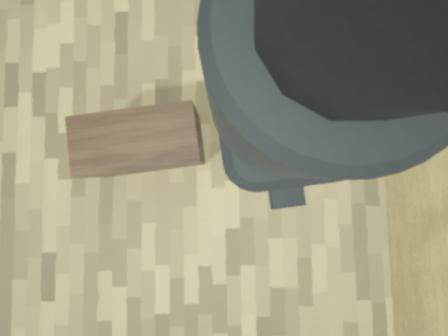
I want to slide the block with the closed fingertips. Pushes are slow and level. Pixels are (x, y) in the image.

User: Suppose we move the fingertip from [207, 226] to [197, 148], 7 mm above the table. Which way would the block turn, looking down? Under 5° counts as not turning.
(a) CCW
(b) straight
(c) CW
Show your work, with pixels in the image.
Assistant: In the image, it goes mostly up.
The center of mass is at [144, 143]. Projected to the push's height, it's at [151, 146].
The push's line passes right of the center of mass.
Pushing up, right of the center of mass, turns it counterclockwise.
Answer: a
